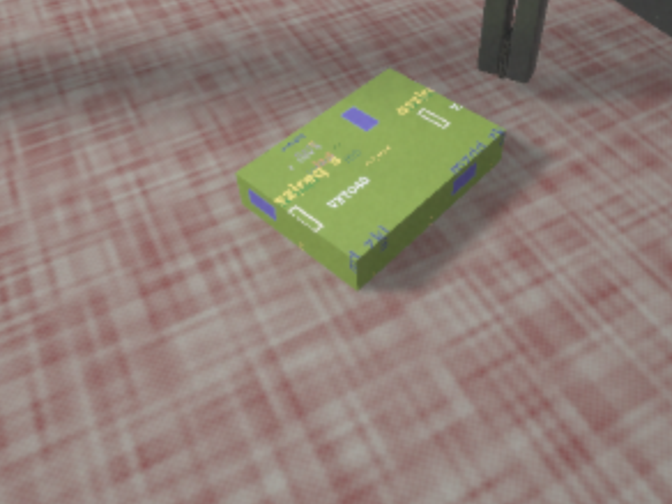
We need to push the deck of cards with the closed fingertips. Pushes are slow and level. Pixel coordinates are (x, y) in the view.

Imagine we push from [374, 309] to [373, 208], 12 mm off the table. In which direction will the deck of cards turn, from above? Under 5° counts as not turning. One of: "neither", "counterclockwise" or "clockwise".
clockwise
